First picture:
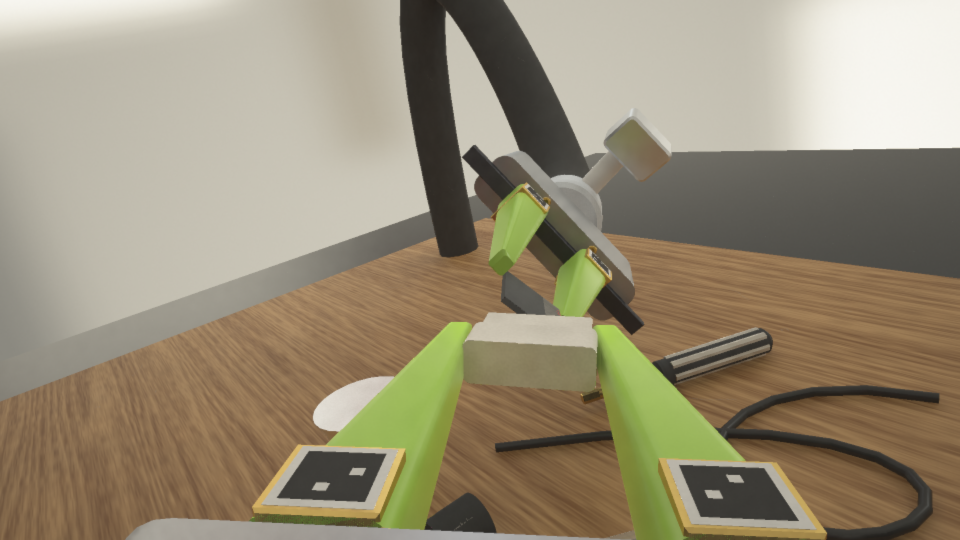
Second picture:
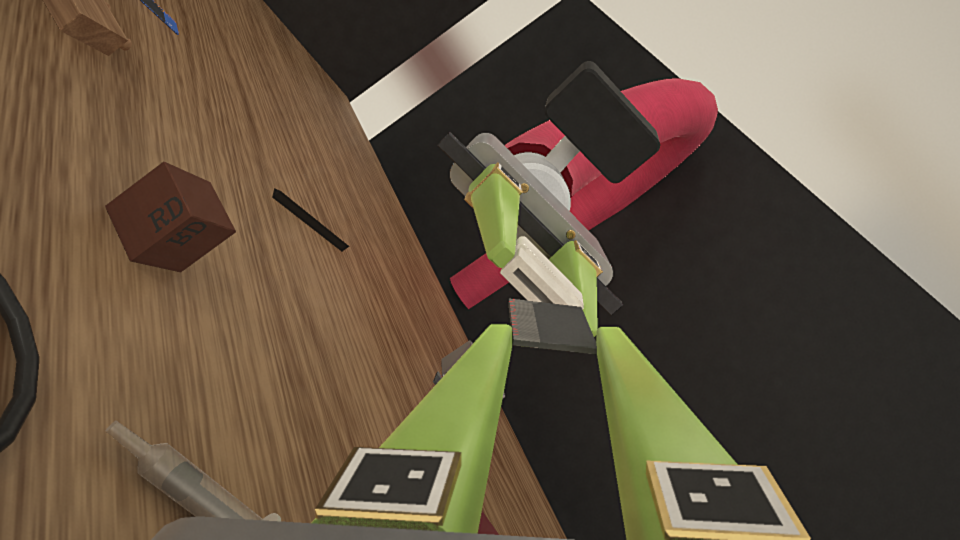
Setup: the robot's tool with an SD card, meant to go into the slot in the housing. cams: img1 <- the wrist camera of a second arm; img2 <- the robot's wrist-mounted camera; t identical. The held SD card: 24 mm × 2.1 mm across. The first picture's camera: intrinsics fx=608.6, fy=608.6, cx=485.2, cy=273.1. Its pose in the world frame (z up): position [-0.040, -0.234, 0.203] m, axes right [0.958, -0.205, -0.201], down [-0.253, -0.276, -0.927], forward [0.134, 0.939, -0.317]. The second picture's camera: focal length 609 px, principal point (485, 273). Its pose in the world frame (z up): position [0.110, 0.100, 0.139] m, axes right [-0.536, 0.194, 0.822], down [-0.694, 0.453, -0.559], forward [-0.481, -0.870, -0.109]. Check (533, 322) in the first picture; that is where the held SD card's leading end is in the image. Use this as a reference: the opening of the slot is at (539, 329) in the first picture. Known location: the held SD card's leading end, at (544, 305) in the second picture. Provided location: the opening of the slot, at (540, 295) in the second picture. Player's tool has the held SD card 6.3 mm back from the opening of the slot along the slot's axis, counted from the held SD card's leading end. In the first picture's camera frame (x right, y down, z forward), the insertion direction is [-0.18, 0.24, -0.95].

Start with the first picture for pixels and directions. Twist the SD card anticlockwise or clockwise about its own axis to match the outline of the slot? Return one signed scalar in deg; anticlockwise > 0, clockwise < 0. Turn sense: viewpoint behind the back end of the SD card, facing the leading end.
-37
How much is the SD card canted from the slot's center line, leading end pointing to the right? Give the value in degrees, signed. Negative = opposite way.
8
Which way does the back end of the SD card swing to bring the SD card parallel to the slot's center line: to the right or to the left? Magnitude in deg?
8 degrees right
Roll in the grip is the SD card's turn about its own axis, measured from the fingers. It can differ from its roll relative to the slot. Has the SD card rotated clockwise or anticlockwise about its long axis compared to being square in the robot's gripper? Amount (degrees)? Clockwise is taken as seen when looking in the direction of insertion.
8 degrees clockwise
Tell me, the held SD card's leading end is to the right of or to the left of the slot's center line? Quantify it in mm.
2.1 mm left
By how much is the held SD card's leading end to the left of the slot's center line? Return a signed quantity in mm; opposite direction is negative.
2.1
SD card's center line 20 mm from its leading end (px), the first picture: (532, 302)
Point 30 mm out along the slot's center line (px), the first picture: (547, 300)
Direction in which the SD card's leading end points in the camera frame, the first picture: [-0.05, 0.26, -0.96]
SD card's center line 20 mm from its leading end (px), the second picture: (551, 329)
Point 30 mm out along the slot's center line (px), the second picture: (538, 323)
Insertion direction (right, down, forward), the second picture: [0.11, -0.24, 0.97]
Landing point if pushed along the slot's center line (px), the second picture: (545, 300)
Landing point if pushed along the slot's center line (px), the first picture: (531, 328)
